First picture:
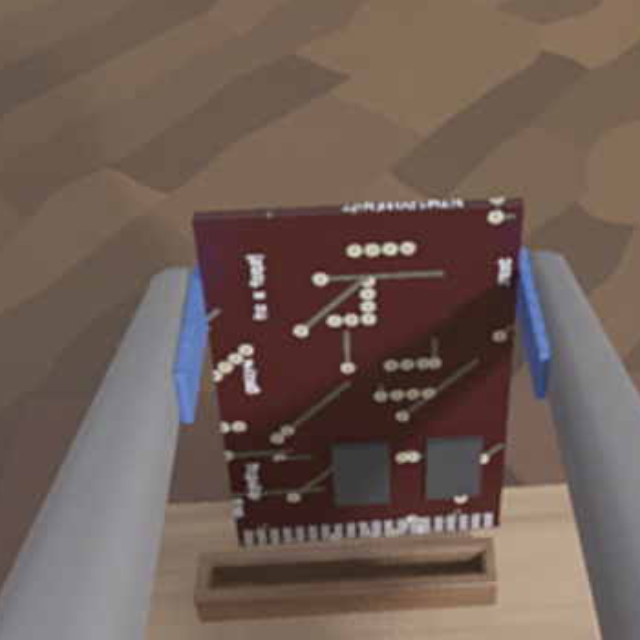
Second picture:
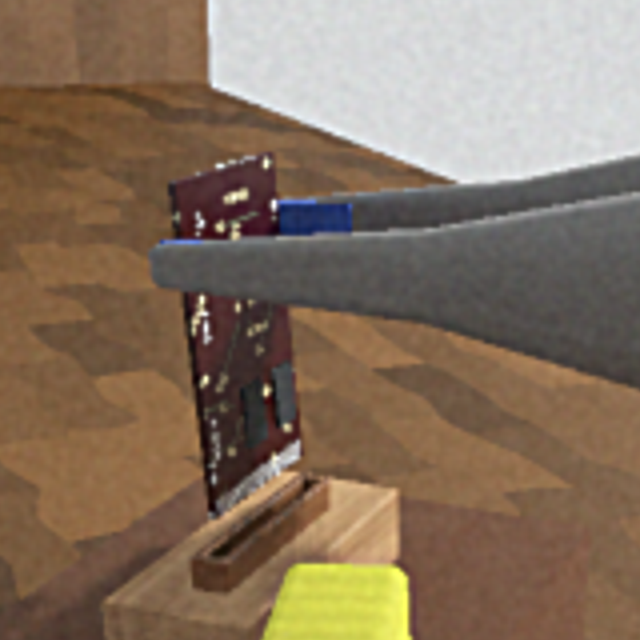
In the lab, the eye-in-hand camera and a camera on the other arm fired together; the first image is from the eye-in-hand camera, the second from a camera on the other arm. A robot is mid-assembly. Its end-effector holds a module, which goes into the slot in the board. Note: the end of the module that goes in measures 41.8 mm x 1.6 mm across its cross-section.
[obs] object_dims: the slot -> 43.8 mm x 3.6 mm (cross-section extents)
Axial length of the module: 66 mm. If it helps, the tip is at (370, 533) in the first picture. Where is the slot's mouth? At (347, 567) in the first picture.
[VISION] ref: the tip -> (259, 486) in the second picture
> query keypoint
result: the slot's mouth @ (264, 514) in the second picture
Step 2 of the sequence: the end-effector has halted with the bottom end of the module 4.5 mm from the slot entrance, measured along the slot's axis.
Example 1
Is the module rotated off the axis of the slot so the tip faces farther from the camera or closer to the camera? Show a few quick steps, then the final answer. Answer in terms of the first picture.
If it were straight, the module would be seen about 29° from end-on
It's seen about 35° from end-on
Its back end leans 35 - 29 = 6° farther from the camera, so its tip points closer to the camera
Final answer: closer
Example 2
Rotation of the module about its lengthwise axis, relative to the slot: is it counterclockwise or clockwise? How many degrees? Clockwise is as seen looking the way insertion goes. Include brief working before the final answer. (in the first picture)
Across its tip, its midline runs from (240, 543) to (497, 523)
Matched to the slot, that would run from (240, 538) to (498, 527)
So it's rolled about 2° counterclockwise
Final answer: counterclockwise, 2°
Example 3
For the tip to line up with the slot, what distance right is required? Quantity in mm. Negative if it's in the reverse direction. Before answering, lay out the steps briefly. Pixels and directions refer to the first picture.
Tip at (370, 533), slot at (347, 567)
Gap along the axis ≈ 4.5 mm
Pushed straight in, it lands at (371, 547)
Its miss has a component of 26.5 px right
Scale that way ≈ 6.22 px/mm
Offset = 26.5 / 6.22 = 4.3 mm
Final answer: -4.3
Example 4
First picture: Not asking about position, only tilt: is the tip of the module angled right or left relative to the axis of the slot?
left
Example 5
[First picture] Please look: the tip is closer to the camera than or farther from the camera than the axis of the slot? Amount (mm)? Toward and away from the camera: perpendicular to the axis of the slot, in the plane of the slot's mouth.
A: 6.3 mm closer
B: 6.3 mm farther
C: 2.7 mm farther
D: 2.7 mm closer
C
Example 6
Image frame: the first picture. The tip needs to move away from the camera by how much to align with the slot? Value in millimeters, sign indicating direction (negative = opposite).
-2.7
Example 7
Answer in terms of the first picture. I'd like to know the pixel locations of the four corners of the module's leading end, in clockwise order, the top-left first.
(240, 538), (497, 519), (498, 528), (240, 547)
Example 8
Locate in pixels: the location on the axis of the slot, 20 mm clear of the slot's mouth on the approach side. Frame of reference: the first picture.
(339, 499)
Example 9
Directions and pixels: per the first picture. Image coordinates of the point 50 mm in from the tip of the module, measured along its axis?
(363, 303)
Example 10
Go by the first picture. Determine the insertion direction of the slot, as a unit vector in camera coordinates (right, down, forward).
[-0.01, 0.80, 0.60]
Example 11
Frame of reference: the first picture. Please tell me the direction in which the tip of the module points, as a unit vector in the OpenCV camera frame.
[-0.03, 0.85, 0.52]
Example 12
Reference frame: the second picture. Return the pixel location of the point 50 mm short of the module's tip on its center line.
(232, 249)
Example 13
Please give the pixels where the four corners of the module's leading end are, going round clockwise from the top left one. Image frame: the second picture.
(210, 520), (296, 455), (303, 455), (217, 520)
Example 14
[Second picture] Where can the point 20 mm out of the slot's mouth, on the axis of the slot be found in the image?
(261, 424)
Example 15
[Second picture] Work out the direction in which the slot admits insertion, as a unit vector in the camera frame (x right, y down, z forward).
[-0.06, 0.92, 0.39]
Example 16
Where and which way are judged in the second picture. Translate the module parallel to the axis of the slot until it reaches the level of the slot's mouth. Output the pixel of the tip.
(260, 505)
